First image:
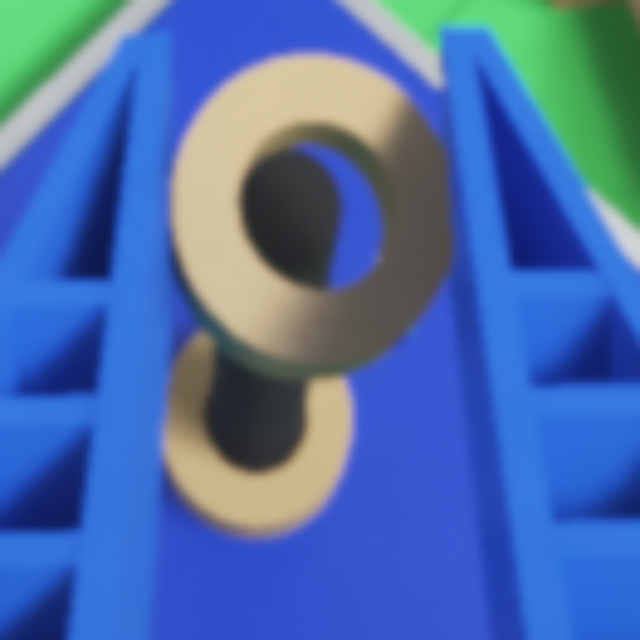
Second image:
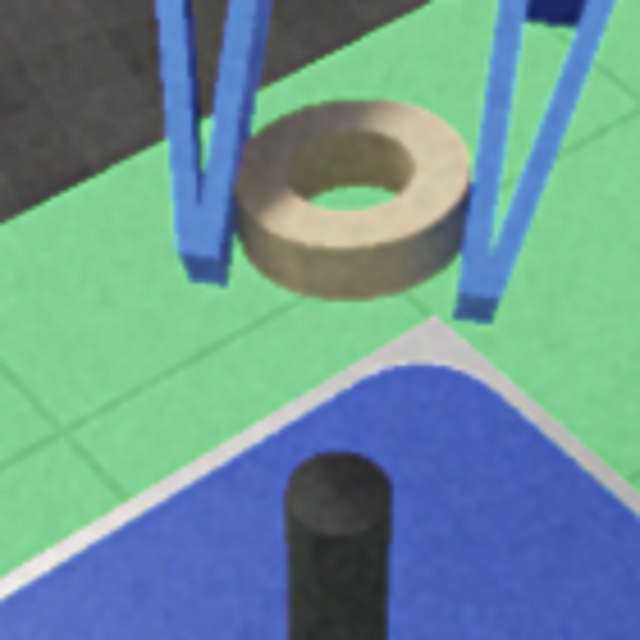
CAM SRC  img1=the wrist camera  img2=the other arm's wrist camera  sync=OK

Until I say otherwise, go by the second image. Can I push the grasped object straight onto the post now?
Not yet. Tilt the grasped object's tail end 4 degrees right and 6 degrees closer to the camera, pivoting on its leading end. Move the grasped object 0.7 mm left and 7.6 mm closer to the camera. Then push it straight on.
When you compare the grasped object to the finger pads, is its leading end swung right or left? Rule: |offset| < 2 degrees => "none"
right
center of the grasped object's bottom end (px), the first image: (304, 226)
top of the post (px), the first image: (284, 206)
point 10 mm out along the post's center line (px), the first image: (291, 149)
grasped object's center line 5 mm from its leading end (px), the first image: (316, 203)
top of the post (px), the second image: (339, 491)
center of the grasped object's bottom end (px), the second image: (354, 228)
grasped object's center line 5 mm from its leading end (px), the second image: (350, 170)
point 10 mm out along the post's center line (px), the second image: (340, 399)
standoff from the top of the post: 19.1 mm
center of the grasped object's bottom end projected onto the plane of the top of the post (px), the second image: (350, 412)
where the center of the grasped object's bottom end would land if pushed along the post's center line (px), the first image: (287, 331)
